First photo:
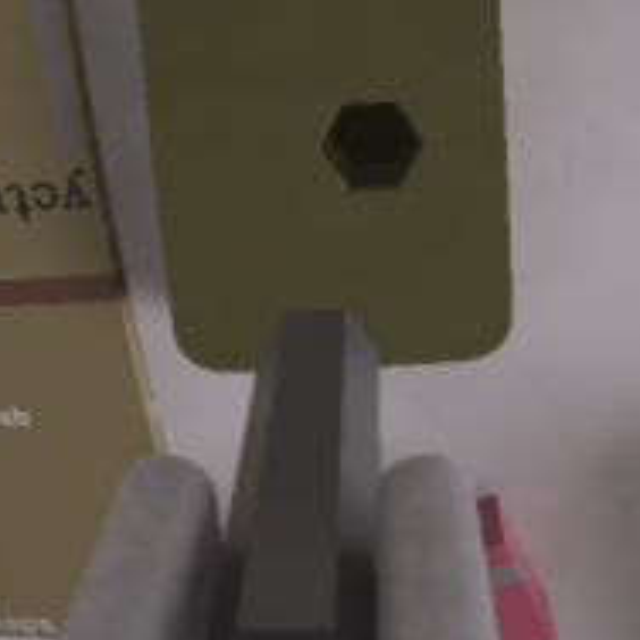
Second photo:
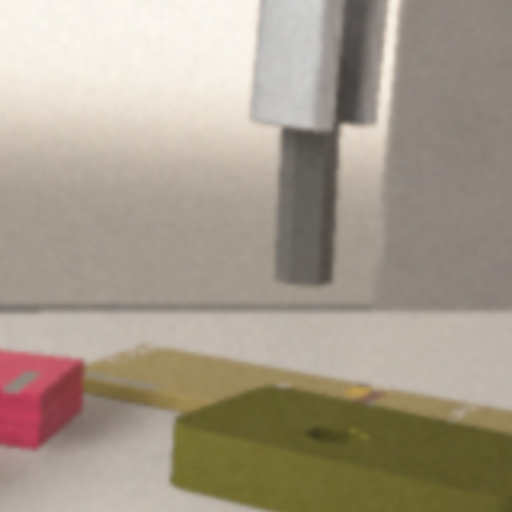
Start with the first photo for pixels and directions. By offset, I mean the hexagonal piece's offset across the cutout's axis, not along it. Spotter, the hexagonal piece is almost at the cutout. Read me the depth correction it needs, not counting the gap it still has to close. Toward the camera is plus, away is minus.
+17.0 mm
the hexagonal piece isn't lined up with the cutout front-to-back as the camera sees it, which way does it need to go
forward, toward the camera
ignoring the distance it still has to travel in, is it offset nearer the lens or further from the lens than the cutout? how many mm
further from the lens, 17.0 mm
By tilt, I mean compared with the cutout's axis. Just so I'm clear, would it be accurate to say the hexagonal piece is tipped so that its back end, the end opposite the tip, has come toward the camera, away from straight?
No
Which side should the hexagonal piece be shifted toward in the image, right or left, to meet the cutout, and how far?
Right, 5.4 mm
